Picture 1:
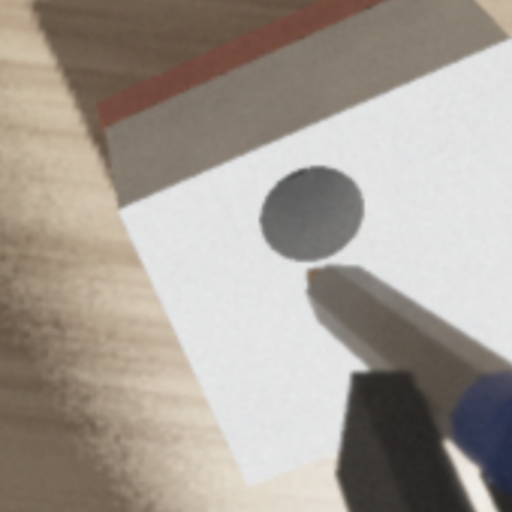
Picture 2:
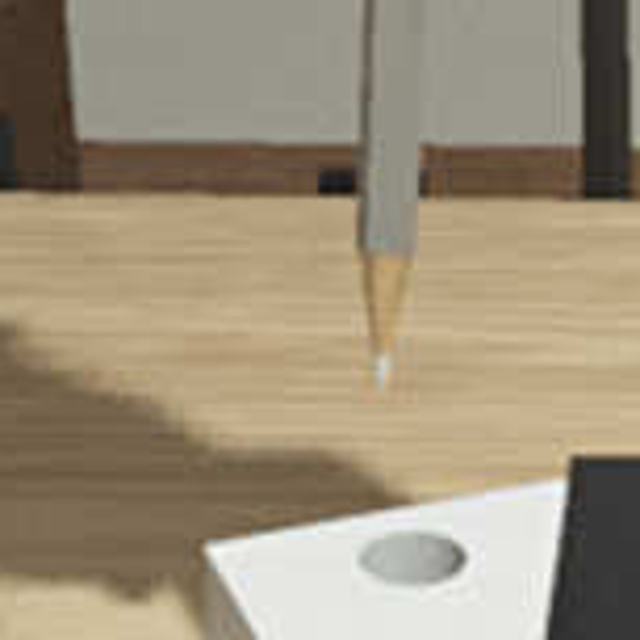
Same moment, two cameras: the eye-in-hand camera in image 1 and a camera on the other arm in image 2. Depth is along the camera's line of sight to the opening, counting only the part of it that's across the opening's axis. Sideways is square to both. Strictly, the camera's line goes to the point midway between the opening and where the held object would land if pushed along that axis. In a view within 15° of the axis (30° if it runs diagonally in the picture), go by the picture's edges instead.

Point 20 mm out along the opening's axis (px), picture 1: [336, 272]
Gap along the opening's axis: 26.4 mm
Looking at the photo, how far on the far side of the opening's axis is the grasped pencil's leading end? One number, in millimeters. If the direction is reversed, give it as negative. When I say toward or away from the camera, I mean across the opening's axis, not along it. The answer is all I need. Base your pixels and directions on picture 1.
-5.6
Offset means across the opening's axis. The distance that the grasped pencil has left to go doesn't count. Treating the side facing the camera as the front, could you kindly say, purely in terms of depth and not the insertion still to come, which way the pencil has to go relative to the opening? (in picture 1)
Toward the back
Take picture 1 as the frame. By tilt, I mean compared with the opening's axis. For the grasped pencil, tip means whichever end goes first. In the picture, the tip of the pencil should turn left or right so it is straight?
right
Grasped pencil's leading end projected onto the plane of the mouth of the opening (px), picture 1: [278, 195]
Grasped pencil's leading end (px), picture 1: [308, 271]
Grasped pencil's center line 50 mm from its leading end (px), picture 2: [393, 43]
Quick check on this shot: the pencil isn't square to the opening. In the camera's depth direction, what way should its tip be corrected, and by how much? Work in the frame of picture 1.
Toward the camera, 17°
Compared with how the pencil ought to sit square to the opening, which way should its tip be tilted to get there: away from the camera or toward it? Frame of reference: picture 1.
Toward it
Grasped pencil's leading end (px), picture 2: [381, 388]
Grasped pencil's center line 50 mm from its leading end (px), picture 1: [397, 339]
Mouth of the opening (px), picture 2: [413, 558]
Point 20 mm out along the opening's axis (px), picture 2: [417, 440]
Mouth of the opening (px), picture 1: [312, 215]
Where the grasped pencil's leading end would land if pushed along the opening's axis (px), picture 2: [377, 544]
